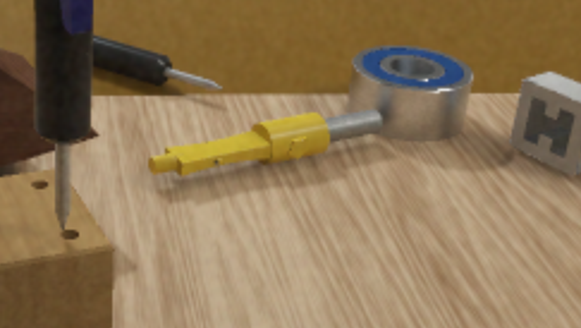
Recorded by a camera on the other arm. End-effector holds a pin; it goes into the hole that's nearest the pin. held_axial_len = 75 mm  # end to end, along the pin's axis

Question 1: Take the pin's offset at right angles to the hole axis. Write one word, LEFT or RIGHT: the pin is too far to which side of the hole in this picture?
LEFT

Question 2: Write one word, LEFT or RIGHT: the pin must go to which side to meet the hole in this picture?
RIGHT

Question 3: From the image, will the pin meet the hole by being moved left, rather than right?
No
